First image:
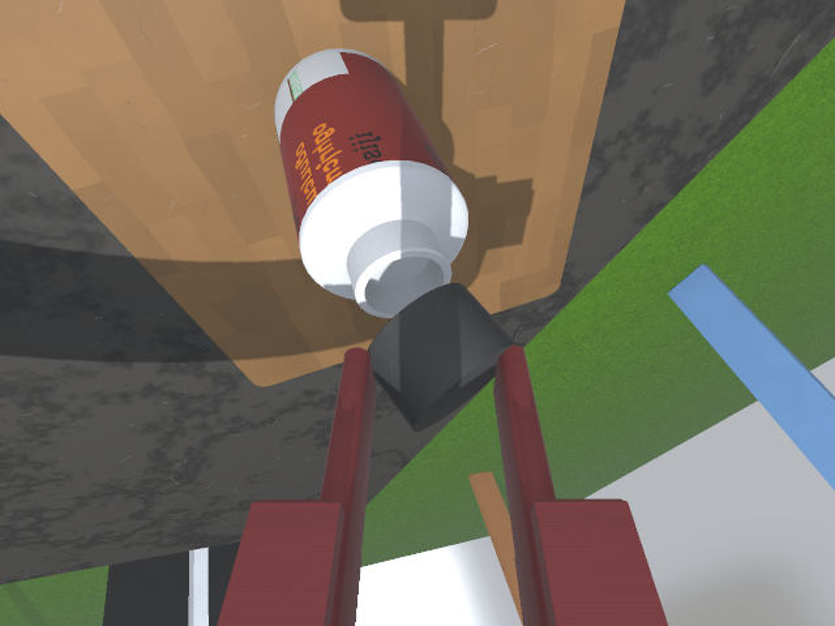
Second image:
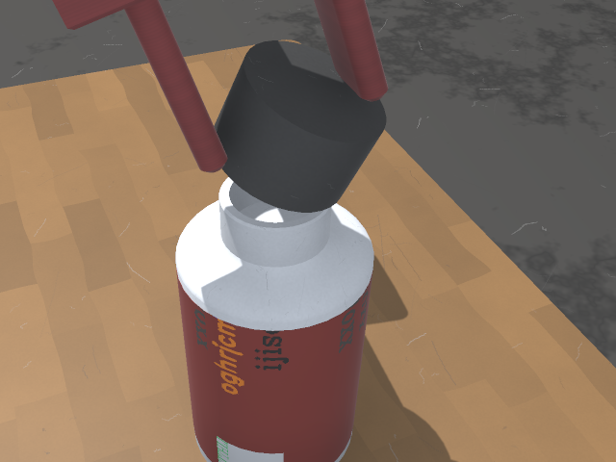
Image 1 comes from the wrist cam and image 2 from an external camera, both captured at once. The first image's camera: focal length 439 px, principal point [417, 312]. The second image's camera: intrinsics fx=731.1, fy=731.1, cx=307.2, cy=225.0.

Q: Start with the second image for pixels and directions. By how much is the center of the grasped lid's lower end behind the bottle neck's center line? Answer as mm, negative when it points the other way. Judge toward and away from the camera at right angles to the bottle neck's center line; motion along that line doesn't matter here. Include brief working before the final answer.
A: The second image: leading end at [279, 160], bottle neck at [275, 192]
The first image: leading end at [416, 327], bottle neck at [405, 287]
Let g be the gap along the axis, d the offset away from the second image's camera, and s the offset to the right in the second image
s ≈ 0.8 mm
In the second image it looks 8.5 mm out along the axis: 0.79 g + 0.61 d = 8.5
In the first image it looks 12.5 mm out along the axis: 0.77 g - 0.56 d + 0.3 s = 12.5
Solving: g = 13.4 mm, d = -3.4 mm
=> -3.4
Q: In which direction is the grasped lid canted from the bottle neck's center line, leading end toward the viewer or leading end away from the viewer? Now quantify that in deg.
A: Away, 4°
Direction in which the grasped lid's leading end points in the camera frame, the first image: [-0.60, -0.72, 0.35]
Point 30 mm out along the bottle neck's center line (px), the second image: [276, 96]
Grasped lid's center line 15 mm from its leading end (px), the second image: [302, 116]
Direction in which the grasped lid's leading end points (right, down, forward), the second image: [-0.41, 0.66, 0.62]
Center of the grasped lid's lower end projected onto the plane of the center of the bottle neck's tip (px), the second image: [278, 200]
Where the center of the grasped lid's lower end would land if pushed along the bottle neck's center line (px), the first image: [404, 294]
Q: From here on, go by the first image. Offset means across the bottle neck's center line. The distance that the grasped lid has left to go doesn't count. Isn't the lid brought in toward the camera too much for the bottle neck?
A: No
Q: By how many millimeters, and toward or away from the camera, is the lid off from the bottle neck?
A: 3.4 mm away from the camera.
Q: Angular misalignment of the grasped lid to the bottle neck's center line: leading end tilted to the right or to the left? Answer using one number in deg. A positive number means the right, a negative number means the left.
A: -18
